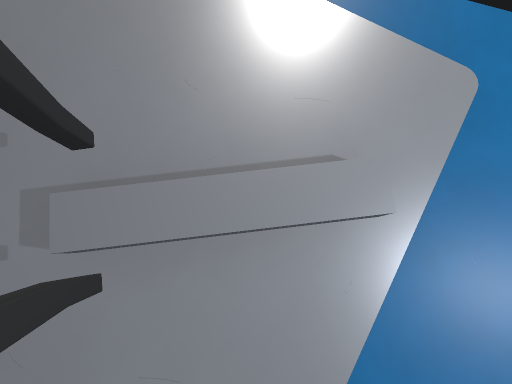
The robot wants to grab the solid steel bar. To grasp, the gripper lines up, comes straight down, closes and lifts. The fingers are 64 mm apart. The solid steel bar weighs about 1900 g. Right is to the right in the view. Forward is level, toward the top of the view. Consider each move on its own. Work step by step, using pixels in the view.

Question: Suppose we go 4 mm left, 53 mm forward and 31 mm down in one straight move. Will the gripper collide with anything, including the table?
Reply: Path of the gripper's tip: (85, 209) to (114, 132)
Height above the table: 70 mm to 38 mm
Nothing is in the way.
Answer: No

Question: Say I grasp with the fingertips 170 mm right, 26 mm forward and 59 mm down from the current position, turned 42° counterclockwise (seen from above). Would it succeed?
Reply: Open fingertips: (337, 155) and (410, 212)
Their height above the table: 10 mm
Way in: clear.
The fingers overlap it by 18 mm from their tips.
They meet a corner or a slope.
That's too steep for friction to hold.
Answer: No
